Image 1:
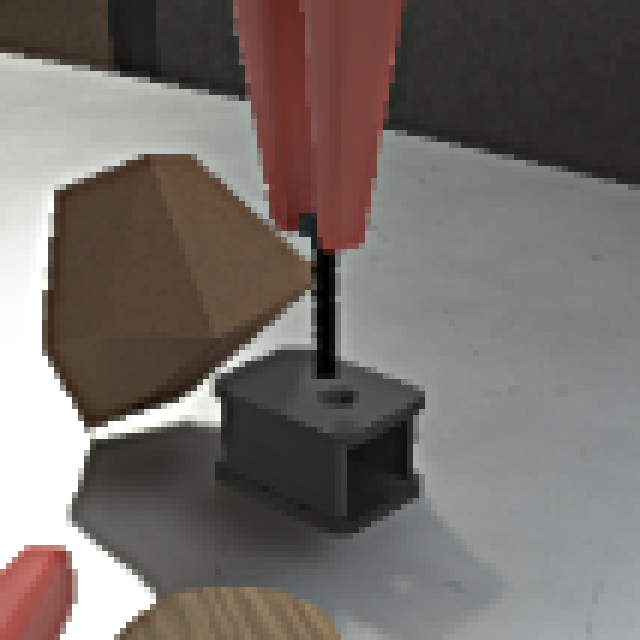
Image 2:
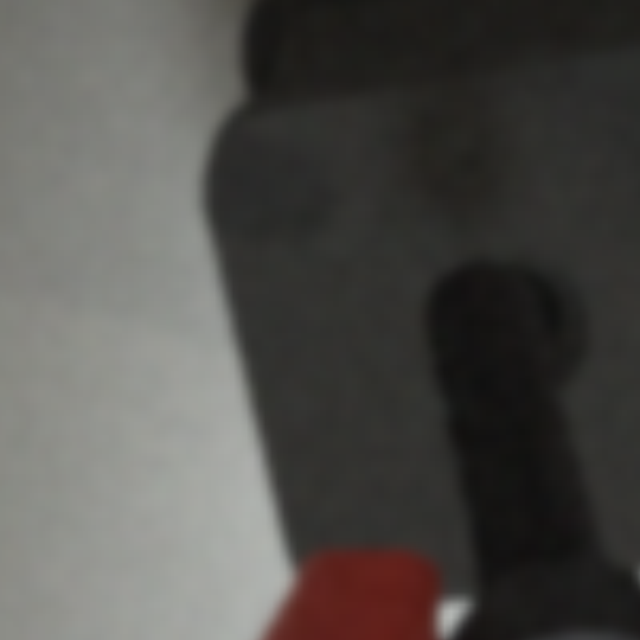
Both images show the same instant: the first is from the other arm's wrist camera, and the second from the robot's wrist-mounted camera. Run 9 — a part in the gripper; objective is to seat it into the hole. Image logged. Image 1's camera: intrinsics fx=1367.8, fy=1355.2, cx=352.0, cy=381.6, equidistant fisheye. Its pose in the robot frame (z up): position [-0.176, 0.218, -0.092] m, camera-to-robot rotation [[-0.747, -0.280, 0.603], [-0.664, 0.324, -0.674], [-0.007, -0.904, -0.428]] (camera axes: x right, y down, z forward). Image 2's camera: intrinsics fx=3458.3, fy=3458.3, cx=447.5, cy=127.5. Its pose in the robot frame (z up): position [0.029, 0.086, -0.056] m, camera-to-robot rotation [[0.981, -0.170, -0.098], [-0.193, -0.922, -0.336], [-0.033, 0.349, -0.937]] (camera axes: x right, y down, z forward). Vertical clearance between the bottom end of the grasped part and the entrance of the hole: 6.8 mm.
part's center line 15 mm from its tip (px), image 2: (515,461)
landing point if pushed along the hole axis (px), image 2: (481,256)
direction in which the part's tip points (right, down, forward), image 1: [0.01, 0.97, 0.26]

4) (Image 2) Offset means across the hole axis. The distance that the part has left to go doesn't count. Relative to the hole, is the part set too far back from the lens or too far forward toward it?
Too far forward toward the lens, 4.2 mm.

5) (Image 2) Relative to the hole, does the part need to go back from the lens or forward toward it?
Back from the lens, 4.2 mm.
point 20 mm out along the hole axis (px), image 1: (338,316)
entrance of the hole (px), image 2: (501,329)
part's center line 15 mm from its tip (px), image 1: (325,311)

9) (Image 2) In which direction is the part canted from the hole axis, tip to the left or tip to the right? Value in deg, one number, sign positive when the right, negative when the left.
-8
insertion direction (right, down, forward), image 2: [0.03, -0.35, 0.94]
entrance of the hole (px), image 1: (339,397)

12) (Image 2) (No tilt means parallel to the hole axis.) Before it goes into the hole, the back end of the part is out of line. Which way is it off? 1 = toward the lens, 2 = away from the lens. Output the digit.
2
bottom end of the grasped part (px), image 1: (326,376)
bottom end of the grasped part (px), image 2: (478,307)
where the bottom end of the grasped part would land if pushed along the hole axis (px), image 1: (326,404)
